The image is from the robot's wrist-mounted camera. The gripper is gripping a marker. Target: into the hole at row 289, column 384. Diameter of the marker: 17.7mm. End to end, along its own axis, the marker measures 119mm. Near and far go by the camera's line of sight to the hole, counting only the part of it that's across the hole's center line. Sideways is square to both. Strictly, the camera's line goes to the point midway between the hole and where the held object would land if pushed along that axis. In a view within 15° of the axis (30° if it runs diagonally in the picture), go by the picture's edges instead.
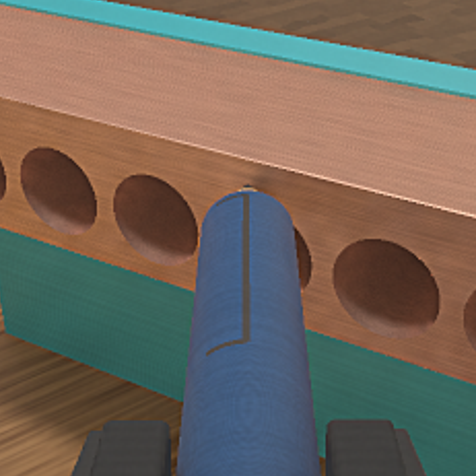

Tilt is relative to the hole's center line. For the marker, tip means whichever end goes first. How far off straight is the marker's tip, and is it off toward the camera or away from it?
23.8°, away from the camera
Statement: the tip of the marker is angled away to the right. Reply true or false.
false
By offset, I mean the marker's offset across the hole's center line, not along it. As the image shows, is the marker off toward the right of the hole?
No
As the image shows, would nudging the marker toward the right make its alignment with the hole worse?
No
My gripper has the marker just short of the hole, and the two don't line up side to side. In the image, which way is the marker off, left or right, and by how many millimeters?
Left, 35.4 mm
